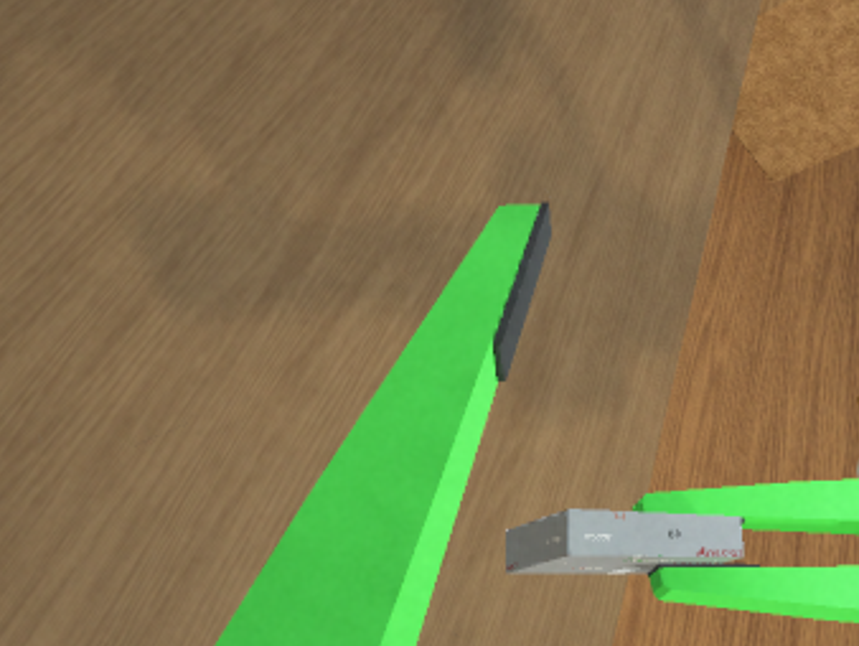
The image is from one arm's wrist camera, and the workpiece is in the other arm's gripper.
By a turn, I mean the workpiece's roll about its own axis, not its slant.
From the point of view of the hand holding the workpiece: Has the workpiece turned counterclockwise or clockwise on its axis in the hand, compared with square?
Counterclockwise
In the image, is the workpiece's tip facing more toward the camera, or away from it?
Toward
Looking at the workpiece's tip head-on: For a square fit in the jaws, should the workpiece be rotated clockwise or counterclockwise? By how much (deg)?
Counterclockwise, 18°
